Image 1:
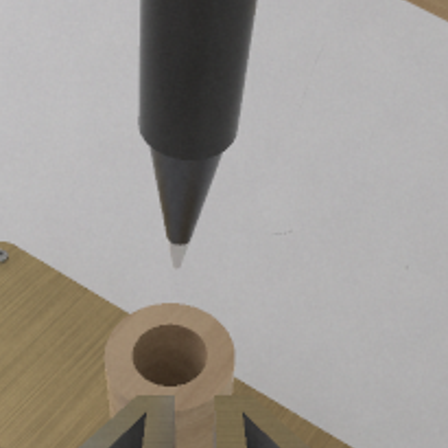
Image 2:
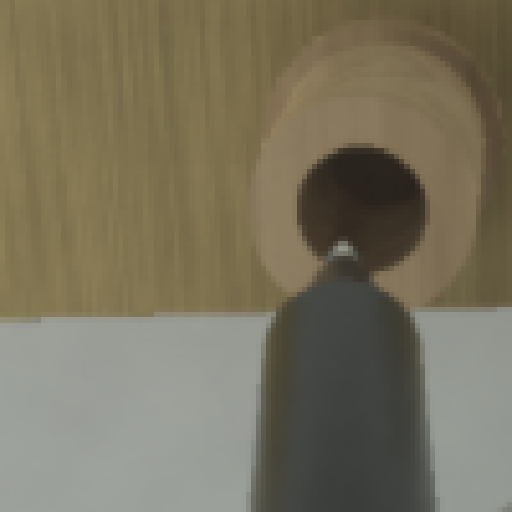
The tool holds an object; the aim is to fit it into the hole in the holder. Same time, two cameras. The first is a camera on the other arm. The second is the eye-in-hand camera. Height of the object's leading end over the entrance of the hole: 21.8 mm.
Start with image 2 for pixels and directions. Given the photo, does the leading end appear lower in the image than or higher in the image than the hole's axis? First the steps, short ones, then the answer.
Leading end at (342, 249), hole at (361, 210)
Gap along the axis ≈ 21.8 mm
Pushed straight in, it lands at (361, 192)
Its miss has a component of 18.5 px toward the top of the picture
Scale that way ≈ 9.82 px/mm
Offset = 18.5 / 9.82 = 1.9 mm
=> higher

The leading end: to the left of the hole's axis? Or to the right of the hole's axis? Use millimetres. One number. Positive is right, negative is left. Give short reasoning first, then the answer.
Leading end at (342, 249), hole at (361, 210)
Gap along the axis ≈ 21.8 mm
Pushed straight in, it lands at (361, 192)
Its miss has a component of 0.8 px left
Scale that way ≈ 10.02 px/mm
Offset = 0.8 / 10.02 = 0.1 mm
=> -0.1

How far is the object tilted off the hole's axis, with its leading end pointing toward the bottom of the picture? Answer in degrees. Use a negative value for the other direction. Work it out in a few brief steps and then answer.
Leading end at (342, 249)
50 mm back along its center line: (342, 450)
If it were straight, that would be at (284, 431)
The difference has a component of 17.7 px toward the bottom of the picture
At about 13.2 px/mm, that's 17.7 / 13.2 = 1.3 mm
Its tail end leans asin(1.3 / 50) = 1° that way, so its leading end points toward the top of the picture
=> -1

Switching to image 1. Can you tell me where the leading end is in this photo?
(176, 265)

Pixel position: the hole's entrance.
(169, 354)

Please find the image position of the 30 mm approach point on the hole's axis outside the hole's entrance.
(169, 236)

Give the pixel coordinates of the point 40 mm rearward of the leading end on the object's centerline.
(193, 57)

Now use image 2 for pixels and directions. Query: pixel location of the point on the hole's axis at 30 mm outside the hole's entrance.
(336, 294)

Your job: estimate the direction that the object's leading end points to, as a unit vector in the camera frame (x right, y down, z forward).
[0.00, -0.38, 0.93]

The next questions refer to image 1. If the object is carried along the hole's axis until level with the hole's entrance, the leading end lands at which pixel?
(176, 347)

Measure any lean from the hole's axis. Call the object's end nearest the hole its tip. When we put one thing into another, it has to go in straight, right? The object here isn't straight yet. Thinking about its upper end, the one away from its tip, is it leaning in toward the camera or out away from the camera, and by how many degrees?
In toward the camera, 4 degrees.

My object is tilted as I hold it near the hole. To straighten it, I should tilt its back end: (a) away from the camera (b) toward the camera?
a
